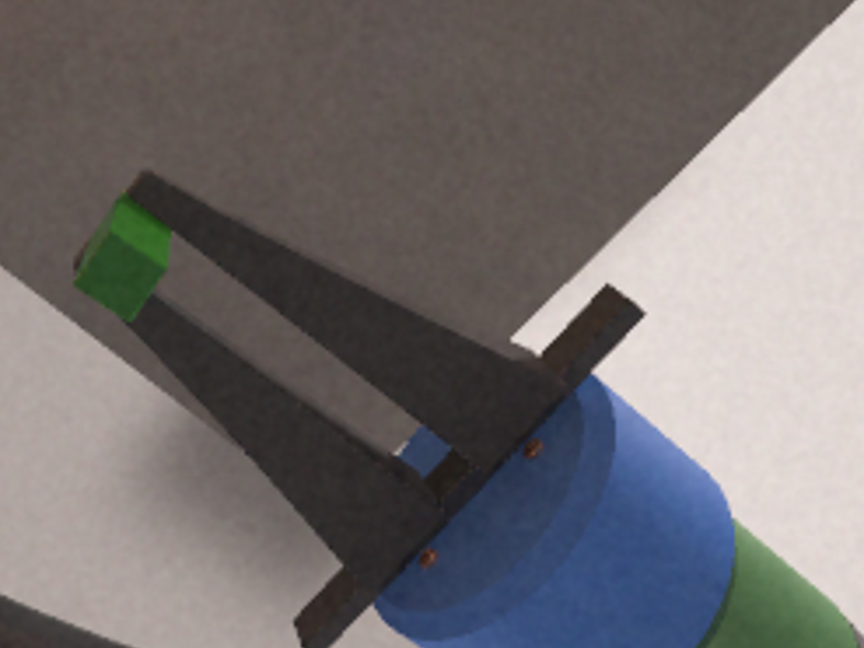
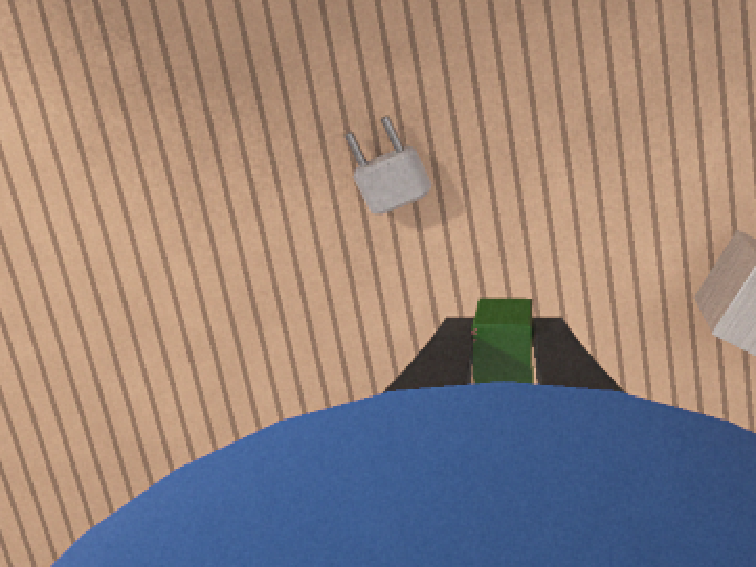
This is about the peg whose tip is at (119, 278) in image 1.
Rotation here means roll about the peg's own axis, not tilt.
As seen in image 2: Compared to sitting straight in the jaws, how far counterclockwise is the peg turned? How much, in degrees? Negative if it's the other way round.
-4.0
